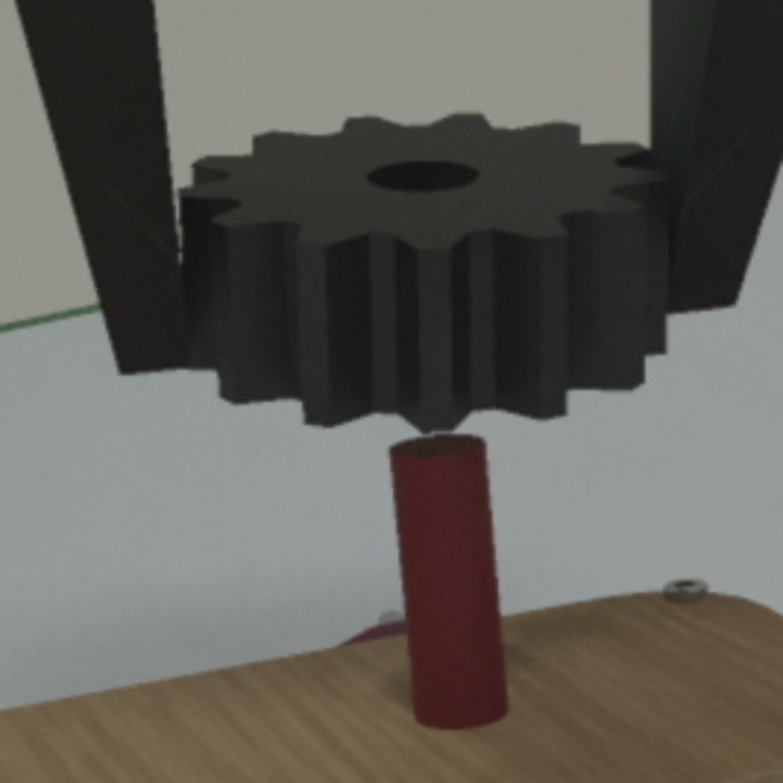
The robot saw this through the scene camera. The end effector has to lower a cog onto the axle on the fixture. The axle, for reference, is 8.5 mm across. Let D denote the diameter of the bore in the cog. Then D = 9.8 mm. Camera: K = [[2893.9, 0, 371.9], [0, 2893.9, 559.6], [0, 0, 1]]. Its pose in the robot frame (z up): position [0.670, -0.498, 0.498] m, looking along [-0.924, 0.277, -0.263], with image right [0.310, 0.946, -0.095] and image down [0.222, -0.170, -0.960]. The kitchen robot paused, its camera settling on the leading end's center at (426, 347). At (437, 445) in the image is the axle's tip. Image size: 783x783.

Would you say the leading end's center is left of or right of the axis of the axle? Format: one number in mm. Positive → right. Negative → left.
0
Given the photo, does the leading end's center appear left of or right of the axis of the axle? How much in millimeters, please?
0 mm
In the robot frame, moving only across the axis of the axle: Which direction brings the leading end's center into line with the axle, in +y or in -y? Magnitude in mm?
-y, 2 mm
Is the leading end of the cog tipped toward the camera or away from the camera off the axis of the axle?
away
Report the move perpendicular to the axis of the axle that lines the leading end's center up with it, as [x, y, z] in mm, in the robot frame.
[5.2, -1.6, 0.0]
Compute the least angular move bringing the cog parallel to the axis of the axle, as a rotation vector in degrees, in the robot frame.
[1, -9, 0]
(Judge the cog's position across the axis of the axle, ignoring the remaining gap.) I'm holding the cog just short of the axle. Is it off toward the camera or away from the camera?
It's off away from the camera.
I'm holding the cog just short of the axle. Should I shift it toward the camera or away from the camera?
I should shift it toward the camera.
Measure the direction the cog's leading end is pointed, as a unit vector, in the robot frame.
[-0.16, -0.02, -0.99]
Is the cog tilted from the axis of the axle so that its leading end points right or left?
left
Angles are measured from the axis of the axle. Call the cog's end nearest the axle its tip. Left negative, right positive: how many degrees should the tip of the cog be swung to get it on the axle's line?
4°
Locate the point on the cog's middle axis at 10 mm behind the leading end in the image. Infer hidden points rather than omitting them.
(424, 238)
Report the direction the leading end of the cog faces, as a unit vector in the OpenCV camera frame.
[0.03, 0.92, 0.40]
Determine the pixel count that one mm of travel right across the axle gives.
11.5
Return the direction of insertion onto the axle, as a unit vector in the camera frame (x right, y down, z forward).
[0.10, 0.96, 0.26]
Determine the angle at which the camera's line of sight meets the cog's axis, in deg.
71°
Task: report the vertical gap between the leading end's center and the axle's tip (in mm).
8 mm
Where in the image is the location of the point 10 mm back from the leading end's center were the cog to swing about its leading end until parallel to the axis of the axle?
(416, 235)
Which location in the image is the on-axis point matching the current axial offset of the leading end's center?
(429, 359)
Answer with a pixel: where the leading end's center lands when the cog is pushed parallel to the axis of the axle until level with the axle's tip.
(434, 431)
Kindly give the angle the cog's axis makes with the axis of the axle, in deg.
9°
